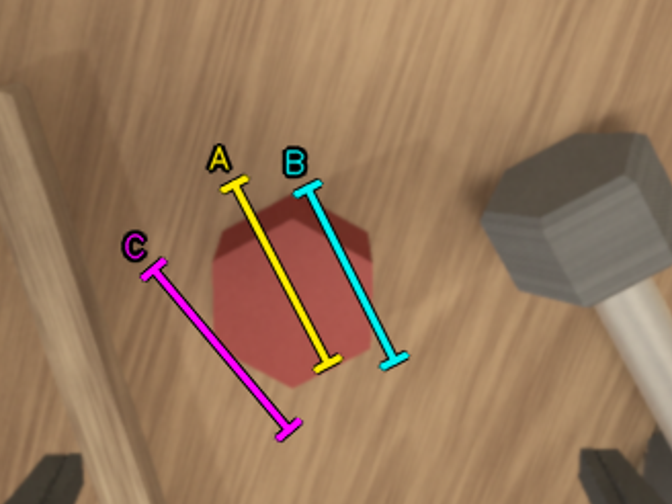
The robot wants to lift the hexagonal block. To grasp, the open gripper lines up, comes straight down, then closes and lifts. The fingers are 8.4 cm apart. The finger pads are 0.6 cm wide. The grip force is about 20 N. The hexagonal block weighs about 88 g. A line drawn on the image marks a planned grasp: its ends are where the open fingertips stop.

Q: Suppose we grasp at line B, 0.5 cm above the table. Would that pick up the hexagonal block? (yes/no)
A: no
